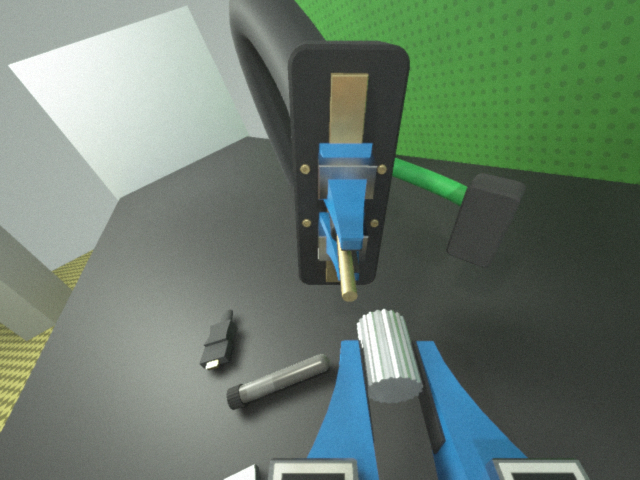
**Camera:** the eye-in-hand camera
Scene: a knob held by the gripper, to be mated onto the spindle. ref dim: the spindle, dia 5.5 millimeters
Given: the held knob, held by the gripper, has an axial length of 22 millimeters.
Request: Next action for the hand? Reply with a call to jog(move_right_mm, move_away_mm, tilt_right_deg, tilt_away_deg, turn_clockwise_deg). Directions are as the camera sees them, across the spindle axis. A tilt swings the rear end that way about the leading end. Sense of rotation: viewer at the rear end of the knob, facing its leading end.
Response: jog(-9.1, -4.1, 0, -1, 0)
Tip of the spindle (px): (349, 296)
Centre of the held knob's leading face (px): (380, 324)
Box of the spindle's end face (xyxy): [342, 291, 357, 301]
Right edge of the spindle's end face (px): (357, 295)
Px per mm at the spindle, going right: 2.8
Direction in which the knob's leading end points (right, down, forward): [0.00, -0.62, 0.79]
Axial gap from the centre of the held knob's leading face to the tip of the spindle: 10.4 mm
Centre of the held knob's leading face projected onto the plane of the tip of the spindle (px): (375, 300)
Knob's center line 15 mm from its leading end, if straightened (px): (389, 366)
